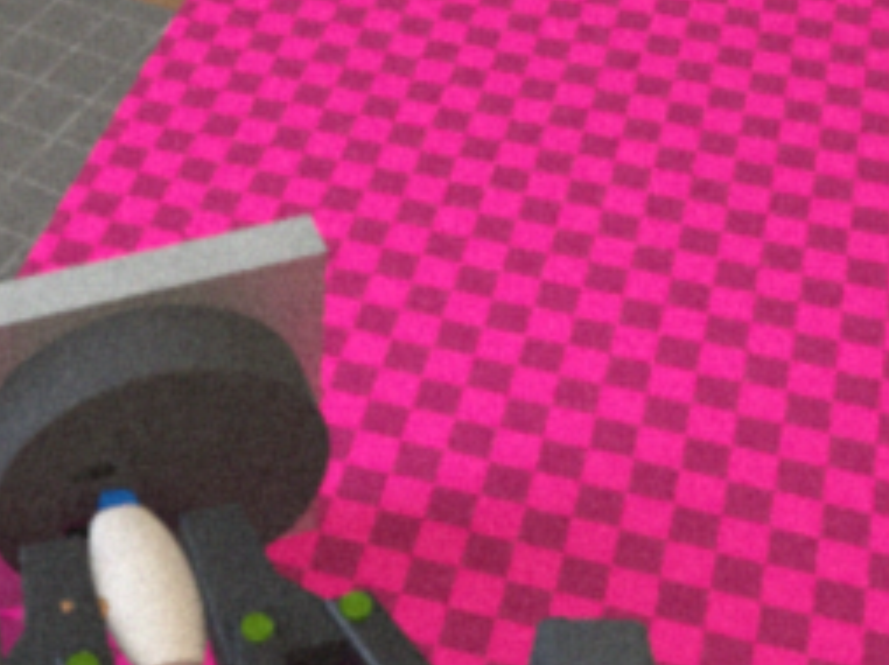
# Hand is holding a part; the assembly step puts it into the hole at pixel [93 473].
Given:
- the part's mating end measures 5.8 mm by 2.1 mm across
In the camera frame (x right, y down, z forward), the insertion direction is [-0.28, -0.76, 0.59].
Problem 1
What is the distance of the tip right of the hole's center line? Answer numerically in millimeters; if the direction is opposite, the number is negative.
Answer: 2.2
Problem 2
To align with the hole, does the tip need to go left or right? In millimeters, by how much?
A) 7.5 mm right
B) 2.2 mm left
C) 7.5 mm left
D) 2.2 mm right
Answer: B
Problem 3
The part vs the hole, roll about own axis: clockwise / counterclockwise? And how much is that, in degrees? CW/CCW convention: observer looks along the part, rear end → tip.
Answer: Unclear from this view: somewhere between 27.0 degrees clockwise and 9.0 degrees counterclockwise. A closer look or another angle would help.
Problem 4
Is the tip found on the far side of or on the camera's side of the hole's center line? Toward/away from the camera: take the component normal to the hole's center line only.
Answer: far side
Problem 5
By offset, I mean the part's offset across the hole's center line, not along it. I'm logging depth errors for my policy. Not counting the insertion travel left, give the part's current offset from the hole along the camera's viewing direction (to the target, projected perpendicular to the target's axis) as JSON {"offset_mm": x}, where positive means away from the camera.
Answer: {"offset_mm": 6.3}
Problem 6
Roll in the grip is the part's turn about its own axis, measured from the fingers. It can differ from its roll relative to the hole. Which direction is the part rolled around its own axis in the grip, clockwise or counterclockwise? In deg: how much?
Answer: Hard to tell from this view: somewhere between 46.0 degrees clockwise and 10.0 degrees clockwise. A closer look or another angle would help.
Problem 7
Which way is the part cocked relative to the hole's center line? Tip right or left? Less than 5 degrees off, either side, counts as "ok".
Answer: ok
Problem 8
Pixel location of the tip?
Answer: (114, 494)
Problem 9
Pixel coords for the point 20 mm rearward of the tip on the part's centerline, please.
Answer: (146, 592)
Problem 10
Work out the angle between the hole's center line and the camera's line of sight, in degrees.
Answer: 51.2 degrees
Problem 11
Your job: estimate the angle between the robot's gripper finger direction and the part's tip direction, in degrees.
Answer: 1.9 degrees
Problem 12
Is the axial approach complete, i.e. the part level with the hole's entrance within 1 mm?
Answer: yes
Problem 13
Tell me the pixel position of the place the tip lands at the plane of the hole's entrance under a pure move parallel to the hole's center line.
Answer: (113, 493)
